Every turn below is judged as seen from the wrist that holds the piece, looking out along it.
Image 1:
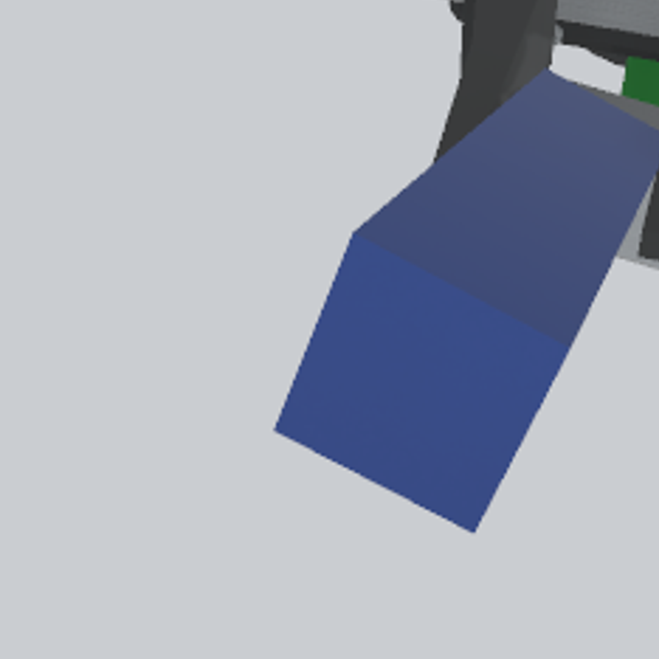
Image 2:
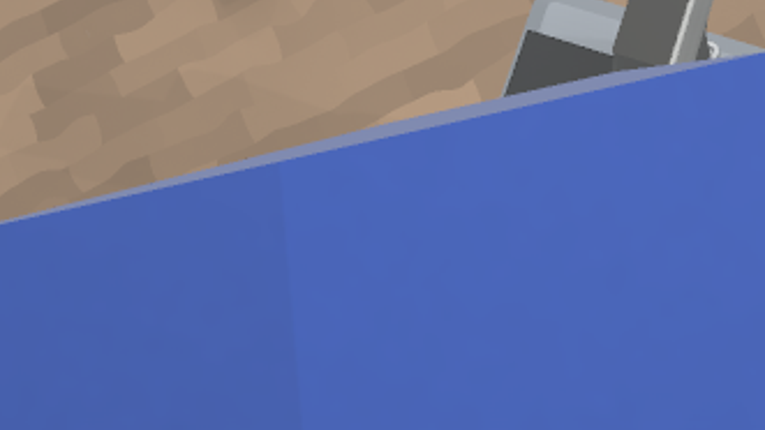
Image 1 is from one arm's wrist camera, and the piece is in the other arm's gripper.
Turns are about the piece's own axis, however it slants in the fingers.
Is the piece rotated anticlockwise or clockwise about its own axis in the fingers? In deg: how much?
anticlockwise, 17.7°

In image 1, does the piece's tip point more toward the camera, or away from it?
toward
